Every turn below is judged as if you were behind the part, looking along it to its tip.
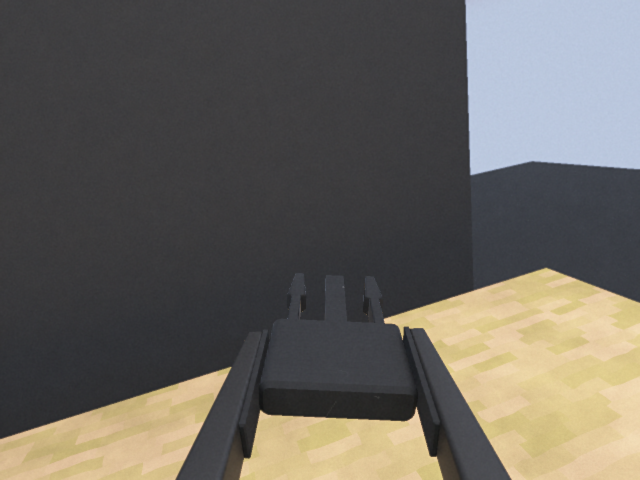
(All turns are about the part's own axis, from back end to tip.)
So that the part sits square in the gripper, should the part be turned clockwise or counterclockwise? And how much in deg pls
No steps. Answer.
counterclockwise, 5 degrees
